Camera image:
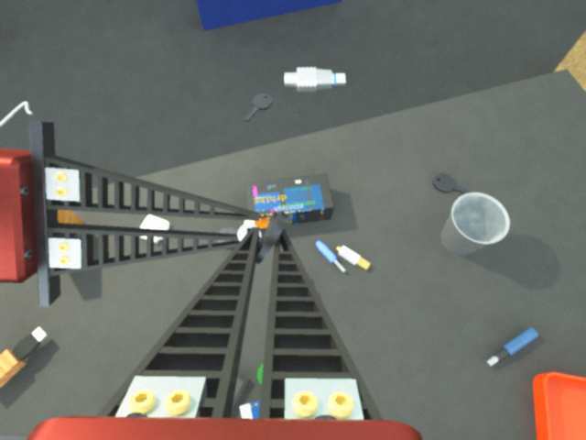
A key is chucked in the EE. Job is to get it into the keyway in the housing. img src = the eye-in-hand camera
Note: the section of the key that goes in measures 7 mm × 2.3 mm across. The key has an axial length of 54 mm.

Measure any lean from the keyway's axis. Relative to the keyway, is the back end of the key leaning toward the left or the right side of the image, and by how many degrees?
Toward the left side, 5 degrees
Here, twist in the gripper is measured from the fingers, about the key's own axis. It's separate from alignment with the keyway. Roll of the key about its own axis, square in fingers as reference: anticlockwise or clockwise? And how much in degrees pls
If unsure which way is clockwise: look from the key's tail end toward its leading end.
clockwise, 32°
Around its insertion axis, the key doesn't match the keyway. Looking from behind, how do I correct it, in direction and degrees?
Counter-clockwise by 32°
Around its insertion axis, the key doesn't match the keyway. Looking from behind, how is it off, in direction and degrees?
Clockwise by 32°
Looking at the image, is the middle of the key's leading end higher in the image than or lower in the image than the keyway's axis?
higher
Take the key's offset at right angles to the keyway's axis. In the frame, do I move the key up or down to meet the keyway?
down
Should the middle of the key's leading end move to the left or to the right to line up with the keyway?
left
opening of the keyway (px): (249, 234)
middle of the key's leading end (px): (273, 215)
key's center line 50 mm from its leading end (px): (268, 243)
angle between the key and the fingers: 8°
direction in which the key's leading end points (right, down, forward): [-0.01, -0.24, 0.97]
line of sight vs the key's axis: 14°
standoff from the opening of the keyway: 0.001 m
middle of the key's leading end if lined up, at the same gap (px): (249, 234)
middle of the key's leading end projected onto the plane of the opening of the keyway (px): (273, 215)
